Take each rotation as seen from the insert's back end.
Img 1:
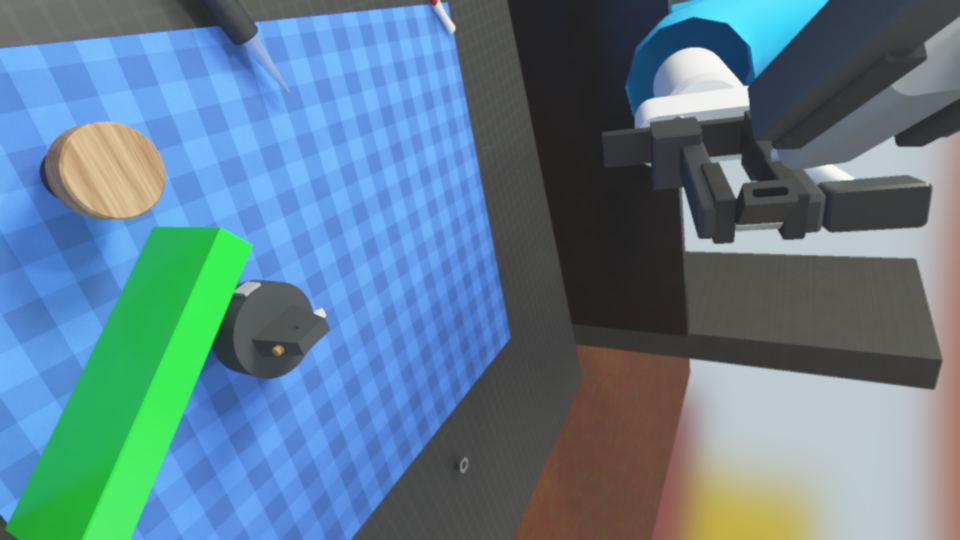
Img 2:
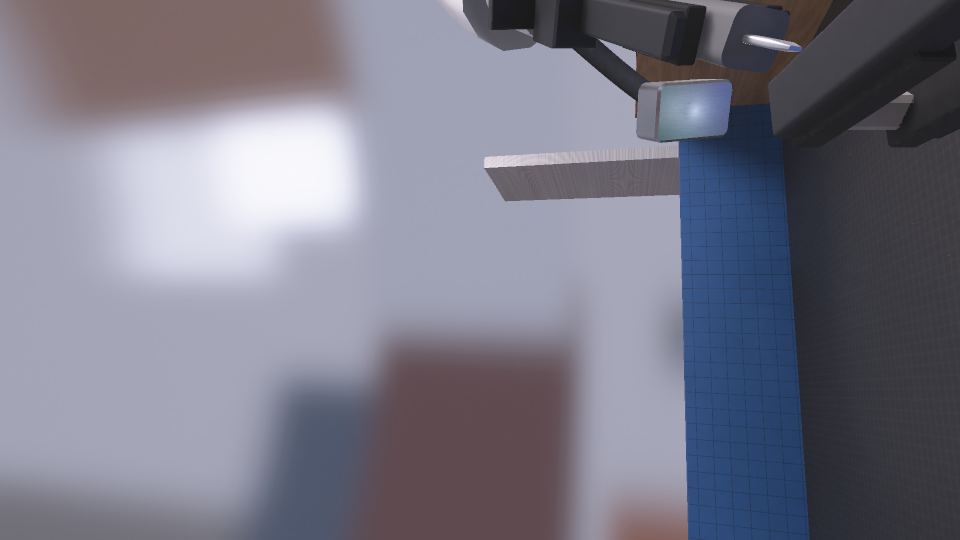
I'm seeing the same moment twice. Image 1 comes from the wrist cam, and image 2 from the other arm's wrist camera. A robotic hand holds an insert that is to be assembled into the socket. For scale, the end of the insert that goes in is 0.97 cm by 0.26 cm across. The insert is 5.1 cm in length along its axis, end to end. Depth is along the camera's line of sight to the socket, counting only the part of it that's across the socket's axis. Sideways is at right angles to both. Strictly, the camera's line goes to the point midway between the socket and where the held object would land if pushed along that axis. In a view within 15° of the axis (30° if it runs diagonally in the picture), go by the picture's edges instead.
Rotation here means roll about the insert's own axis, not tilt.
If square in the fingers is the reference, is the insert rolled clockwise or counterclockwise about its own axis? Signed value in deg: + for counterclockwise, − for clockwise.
8
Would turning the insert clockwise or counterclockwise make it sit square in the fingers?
Clockwise
